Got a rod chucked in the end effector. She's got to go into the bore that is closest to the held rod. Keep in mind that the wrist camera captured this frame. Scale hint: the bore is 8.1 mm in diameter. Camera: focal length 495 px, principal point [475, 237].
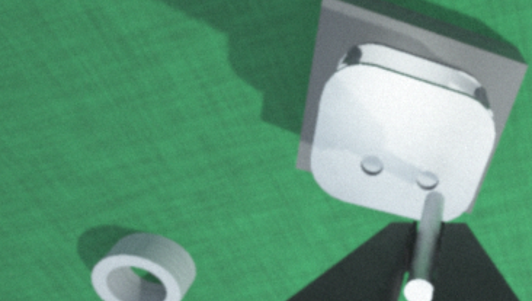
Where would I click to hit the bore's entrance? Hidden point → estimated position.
[427, 181]
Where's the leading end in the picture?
[435, 200]
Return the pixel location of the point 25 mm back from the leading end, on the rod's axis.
[429, 232]
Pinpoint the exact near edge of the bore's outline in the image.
[427, 171]
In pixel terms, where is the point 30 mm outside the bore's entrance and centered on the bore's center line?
[426, 224]
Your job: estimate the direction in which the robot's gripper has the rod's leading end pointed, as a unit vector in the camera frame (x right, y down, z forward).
[0.00, -0.45, 0.89]
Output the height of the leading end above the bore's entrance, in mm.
11.1
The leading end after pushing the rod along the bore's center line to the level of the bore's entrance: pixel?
[435, 185]
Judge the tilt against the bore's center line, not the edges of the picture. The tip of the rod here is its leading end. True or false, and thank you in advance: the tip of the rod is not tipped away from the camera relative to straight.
False
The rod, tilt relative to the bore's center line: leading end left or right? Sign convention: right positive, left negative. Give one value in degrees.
4
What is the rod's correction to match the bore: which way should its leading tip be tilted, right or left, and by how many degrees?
Left, 4 degrees
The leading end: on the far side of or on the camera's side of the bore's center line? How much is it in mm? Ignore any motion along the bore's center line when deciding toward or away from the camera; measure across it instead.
1.9 mm to the far side
